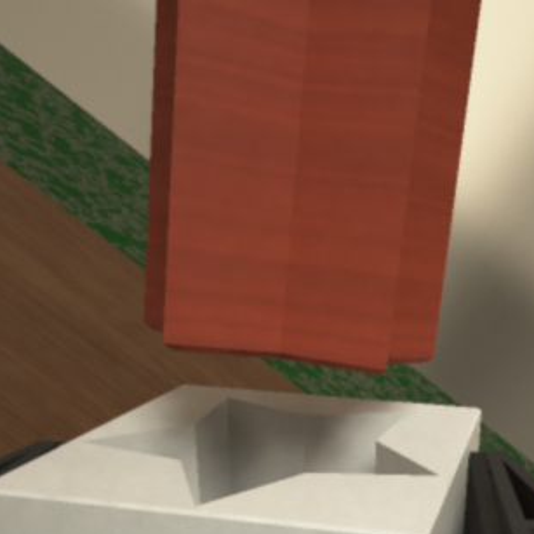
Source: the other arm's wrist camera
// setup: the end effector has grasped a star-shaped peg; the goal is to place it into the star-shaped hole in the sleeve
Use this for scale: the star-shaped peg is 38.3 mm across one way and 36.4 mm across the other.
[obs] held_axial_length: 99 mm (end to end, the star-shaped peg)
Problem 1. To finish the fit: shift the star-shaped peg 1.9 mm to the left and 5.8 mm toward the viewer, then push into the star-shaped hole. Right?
No. Swing the star-shaped peg's rear end 6° to the left and 5° toward the viewer, pivoting on its tip. Twist it 22° anticlockwise, as seen from its rear end. Then make that move, and slide it straight in.
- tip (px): (286, 350)
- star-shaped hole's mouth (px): (273, 440)
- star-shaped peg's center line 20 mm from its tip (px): (301, 181)
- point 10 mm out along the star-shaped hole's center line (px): (271, 359)
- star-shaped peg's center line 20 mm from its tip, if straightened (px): (283, 178)
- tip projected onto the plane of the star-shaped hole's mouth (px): (288, 427)
